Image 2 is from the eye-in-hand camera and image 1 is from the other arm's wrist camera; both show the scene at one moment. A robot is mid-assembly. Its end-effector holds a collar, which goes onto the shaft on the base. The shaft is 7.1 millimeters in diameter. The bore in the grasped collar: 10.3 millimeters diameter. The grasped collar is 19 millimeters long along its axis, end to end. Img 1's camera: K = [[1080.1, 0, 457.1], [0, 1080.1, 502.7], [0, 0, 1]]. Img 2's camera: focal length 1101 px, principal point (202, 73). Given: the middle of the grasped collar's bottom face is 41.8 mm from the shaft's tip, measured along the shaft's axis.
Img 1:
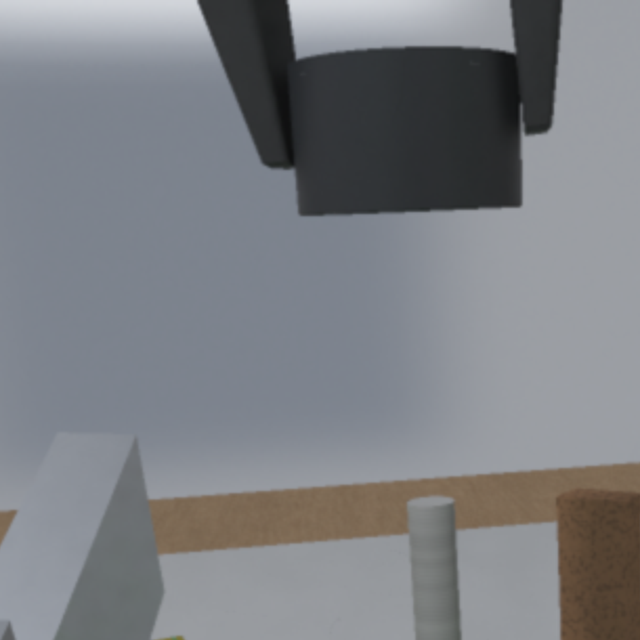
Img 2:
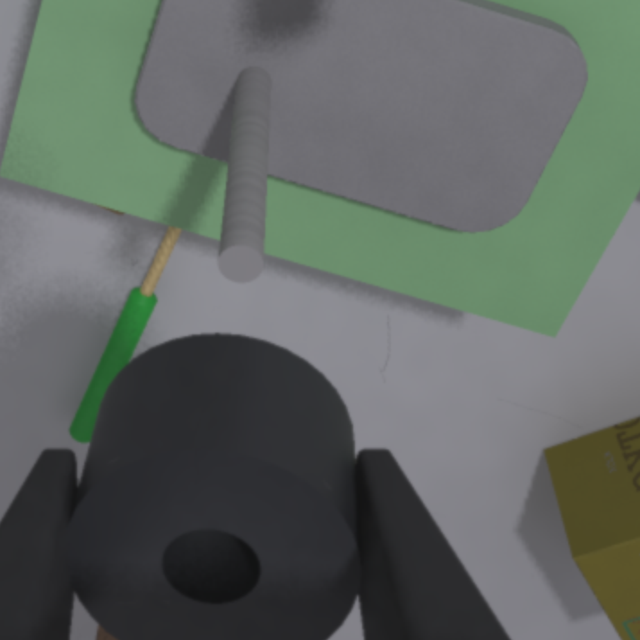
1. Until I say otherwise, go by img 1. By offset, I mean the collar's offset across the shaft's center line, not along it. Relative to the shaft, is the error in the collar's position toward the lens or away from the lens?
Toward the lens
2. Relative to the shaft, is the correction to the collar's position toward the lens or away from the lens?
Away from the lens
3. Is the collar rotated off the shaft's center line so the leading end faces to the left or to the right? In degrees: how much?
0.5° left
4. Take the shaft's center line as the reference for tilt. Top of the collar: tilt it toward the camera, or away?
Away
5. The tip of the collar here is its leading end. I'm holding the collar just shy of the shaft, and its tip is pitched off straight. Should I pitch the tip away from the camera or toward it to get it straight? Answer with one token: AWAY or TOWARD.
TOWARD
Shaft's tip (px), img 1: (430, 501)
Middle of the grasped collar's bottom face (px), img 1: (411, 211)
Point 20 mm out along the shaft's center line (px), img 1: (423, 367)
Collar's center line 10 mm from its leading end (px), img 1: (407, 134)
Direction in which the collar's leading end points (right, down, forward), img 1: [0.04, 0.96, 0.27]
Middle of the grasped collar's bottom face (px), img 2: (224, 438)
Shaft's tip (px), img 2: (240, 264)
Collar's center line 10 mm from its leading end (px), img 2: (217, 501)
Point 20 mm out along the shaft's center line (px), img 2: (234, 351)
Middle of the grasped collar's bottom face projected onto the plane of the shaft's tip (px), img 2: (240, 235)
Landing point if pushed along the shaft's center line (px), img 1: (428, 509)
